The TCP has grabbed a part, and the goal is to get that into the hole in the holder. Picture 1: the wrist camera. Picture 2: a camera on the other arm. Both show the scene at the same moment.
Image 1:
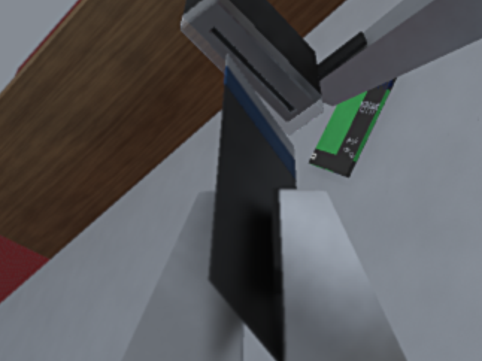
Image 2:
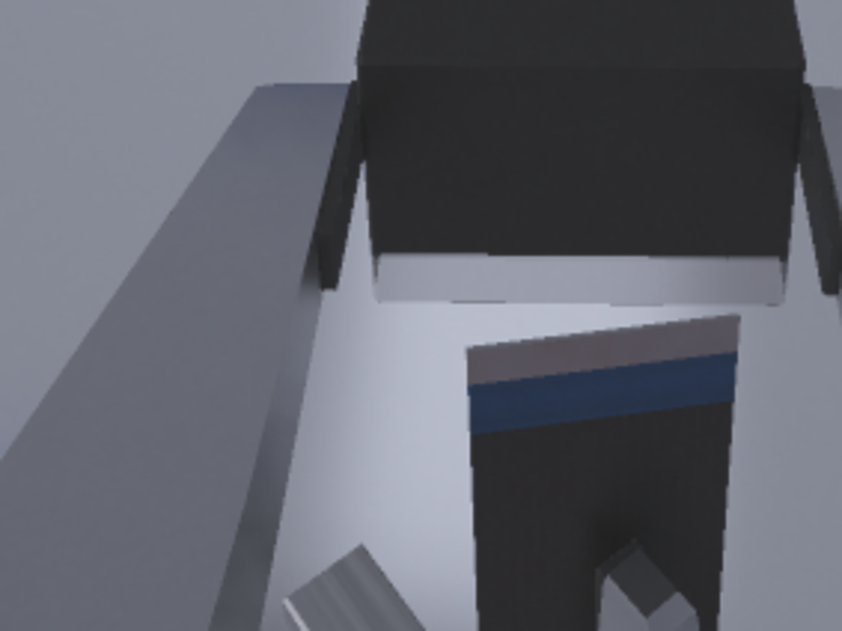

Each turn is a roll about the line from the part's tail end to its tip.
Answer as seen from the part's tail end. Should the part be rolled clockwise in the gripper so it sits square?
Yes
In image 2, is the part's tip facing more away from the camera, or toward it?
Toward
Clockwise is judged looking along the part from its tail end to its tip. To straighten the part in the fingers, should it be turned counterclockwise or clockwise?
Clockwise
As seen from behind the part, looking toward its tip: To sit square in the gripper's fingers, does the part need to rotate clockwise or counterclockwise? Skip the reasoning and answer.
Clockwise
